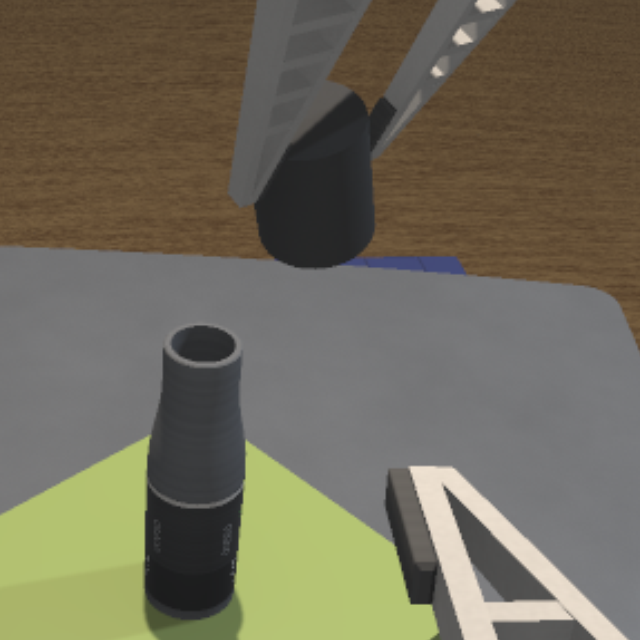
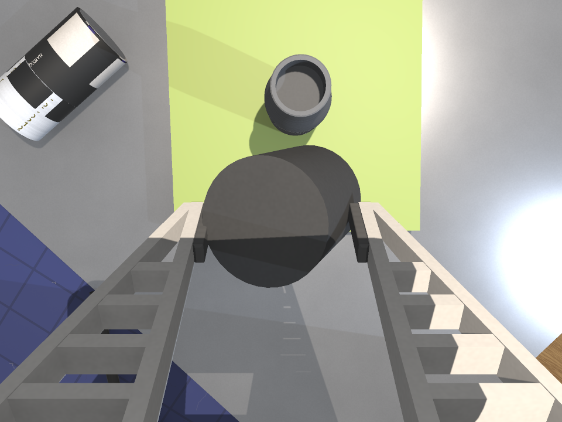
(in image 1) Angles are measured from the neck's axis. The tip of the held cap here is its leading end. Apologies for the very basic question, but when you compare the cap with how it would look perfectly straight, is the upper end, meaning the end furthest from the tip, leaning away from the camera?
No
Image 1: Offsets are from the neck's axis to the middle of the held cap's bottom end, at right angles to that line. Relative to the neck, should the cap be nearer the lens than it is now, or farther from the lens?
Farther
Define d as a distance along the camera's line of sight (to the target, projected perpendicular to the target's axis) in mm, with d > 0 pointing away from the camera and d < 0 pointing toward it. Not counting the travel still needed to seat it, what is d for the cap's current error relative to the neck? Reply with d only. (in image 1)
-21.9
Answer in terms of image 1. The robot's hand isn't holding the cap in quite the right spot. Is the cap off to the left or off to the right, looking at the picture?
It's off to the right.
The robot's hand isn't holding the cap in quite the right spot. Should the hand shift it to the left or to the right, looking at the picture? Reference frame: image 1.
It should shift it to the left.
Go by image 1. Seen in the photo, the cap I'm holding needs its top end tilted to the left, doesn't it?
No
